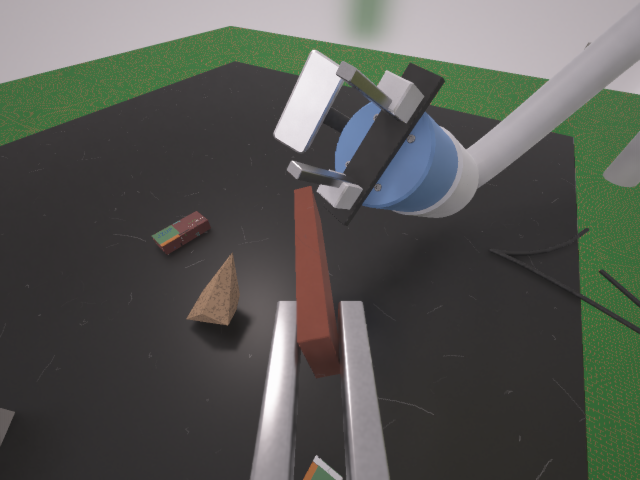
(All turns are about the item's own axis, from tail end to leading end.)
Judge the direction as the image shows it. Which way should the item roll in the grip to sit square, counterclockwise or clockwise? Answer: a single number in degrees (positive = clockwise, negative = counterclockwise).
13
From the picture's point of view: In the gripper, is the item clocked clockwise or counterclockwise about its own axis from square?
Counterclockwise
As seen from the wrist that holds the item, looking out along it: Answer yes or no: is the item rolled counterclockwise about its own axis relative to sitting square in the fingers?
Yes
